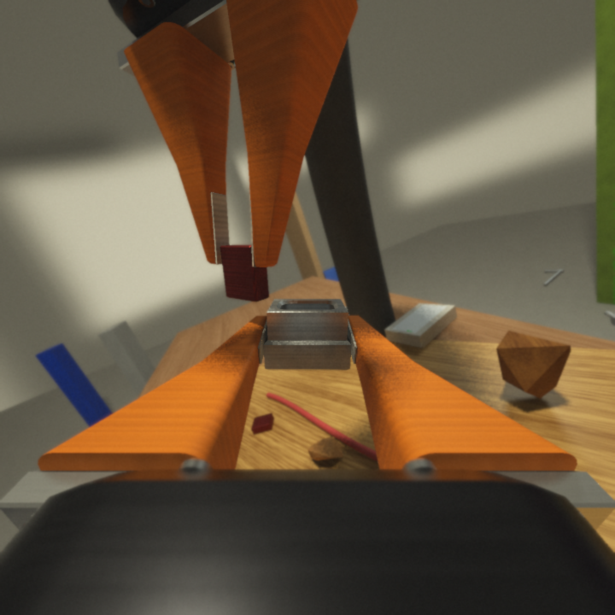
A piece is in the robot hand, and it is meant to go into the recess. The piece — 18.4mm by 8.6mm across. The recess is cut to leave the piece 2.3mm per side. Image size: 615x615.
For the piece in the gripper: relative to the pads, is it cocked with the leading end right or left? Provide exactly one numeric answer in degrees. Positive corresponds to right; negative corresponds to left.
+1
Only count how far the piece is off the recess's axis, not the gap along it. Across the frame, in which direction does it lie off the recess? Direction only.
left
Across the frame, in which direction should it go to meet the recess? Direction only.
right
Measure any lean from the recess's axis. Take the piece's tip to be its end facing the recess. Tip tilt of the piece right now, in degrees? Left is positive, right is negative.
-2°
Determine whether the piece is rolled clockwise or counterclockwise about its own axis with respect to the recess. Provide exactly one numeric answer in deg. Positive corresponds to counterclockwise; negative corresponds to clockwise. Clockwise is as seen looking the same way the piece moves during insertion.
-33
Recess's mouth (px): (307, 304)
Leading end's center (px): (247, 297)
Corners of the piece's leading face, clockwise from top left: (226, 297), (240, 293), (269, 297), (256, 302)
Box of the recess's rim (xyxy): [278, 300, 336, 308]
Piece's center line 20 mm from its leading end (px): (242, 249)
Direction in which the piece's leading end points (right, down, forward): [0.03, 0.96, 0.28]
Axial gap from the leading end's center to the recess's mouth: 3.1 mm
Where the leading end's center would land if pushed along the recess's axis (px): (248, 304)
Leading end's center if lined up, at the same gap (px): (307, 297)
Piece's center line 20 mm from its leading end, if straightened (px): (244, 249)
